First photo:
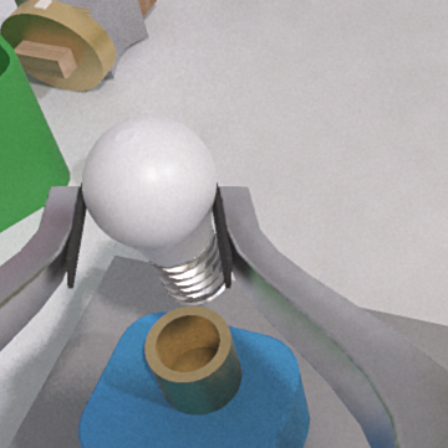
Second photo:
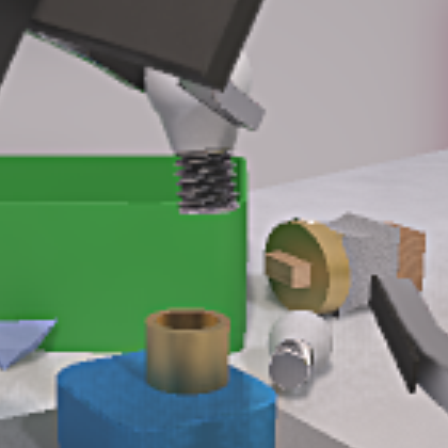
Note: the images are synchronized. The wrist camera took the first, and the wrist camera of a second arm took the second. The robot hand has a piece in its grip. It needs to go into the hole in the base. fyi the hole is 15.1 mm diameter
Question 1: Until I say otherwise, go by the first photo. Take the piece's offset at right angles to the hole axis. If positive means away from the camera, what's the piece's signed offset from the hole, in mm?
-5.9 mm
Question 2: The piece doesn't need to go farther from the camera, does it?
Yes, it does.
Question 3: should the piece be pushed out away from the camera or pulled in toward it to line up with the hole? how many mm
pushed out away from the camera, 5.9 mm
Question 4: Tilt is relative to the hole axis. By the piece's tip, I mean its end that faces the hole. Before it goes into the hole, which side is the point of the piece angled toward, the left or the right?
It's angled toward the right.
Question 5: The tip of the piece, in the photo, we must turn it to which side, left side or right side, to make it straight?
left
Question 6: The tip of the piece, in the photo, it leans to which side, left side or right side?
right
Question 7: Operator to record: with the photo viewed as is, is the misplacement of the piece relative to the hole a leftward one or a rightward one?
Rightward
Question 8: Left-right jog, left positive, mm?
6.9 mm
